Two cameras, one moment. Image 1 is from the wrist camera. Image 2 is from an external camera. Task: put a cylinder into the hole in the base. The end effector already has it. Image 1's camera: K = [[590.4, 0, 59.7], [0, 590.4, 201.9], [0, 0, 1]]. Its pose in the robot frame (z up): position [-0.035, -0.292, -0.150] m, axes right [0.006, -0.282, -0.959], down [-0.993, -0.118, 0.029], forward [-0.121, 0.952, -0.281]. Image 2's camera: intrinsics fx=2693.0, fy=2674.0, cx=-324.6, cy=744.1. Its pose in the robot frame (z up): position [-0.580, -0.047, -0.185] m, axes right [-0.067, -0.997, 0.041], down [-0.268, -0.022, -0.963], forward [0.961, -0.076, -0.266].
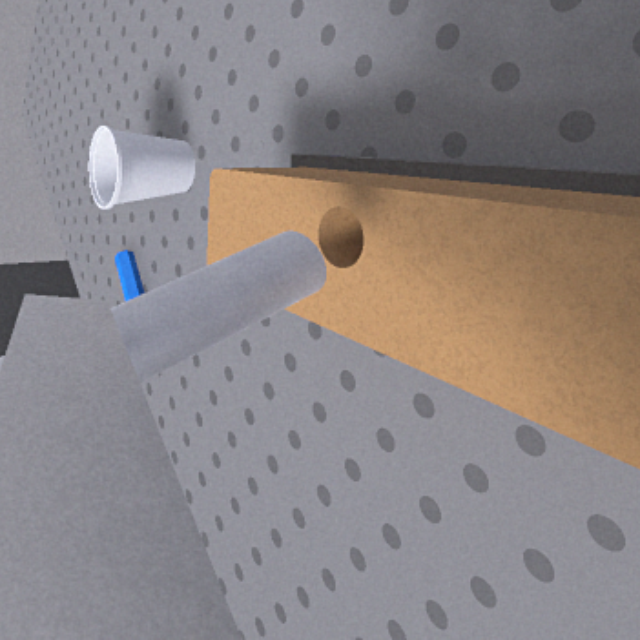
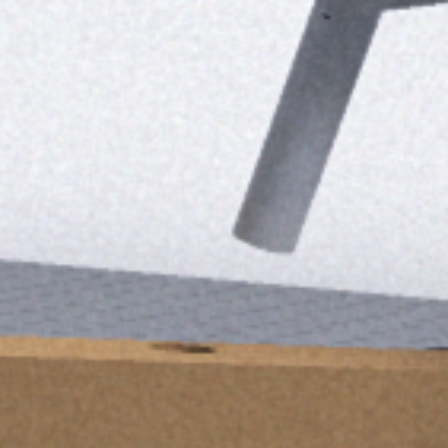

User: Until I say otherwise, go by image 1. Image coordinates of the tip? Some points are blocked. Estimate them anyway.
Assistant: [298, 262]
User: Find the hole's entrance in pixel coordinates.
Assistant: [339, 237]
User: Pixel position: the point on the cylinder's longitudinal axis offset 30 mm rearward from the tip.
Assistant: [175, 321]
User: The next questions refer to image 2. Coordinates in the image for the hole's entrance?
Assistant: [182, 348]
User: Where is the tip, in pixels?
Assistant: [262, 241]
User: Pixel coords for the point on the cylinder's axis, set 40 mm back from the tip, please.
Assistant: [335, 42]
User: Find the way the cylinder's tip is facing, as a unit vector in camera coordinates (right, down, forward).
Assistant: [-0.23, 0.85, 0.48]
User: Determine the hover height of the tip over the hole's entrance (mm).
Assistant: 21.5 mm
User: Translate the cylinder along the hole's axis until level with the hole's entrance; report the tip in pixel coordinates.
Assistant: [252, 351]
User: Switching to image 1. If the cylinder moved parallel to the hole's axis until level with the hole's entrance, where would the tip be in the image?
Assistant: [388, 256]
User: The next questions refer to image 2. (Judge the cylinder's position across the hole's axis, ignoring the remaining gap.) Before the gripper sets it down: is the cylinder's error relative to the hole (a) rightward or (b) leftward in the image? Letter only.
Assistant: a
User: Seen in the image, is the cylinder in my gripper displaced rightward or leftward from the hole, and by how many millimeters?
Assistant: Rightward, 13.4 mm
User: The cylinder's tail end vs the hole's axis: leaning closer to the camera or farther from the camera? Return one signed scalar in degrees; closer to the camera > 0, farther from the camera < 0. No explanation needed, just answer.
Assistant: 11.3
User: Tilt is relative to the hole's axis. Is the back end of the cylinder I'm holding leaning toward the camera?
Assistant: Yes.
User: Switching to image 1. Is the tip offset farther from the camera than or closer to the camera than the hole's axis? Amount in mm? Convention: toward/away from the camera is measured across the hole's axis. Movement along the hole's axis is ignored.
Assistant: Closer, 12.8 mm
